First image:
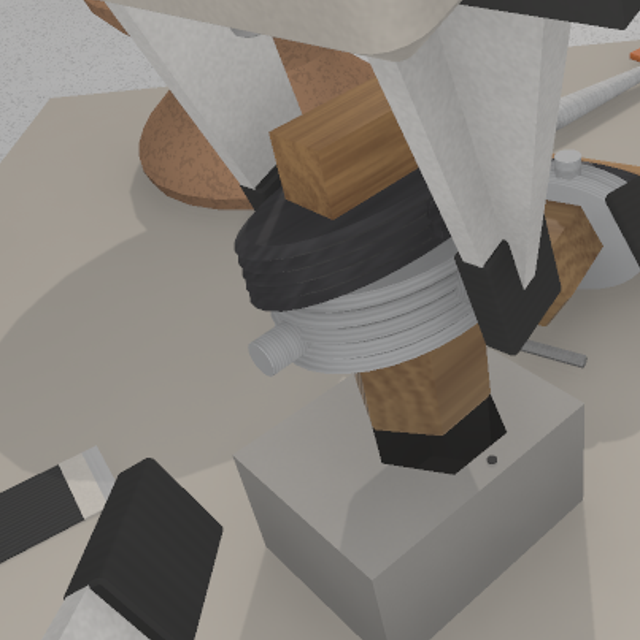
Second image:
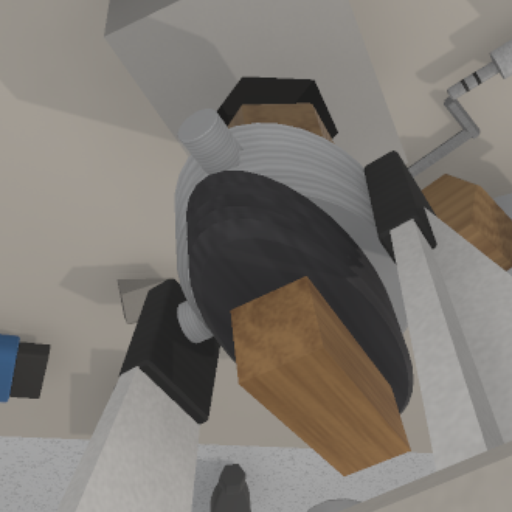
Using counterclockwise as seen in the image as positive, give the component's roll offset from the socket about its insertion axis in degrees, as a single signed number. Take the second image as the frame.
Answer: 3
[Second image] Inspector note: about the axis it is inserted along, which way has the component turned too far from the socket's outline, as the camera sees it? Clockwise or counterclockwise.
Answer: counterclockwise
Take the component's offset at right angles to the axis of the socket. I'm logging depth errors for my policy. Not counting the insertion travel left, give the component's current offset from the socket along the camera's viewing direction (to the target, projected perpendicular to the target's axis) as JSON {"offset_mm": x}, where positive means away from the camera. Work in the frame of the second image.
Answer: {"offset_mm": -2.1}
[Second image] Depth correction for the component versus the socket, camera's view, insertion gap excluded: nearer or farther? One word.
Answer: farther
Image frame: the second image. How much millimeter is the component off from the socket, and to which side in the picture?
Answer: 0.6 mm to the left
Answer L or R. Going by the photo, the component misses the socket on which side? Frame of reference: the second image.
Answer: L
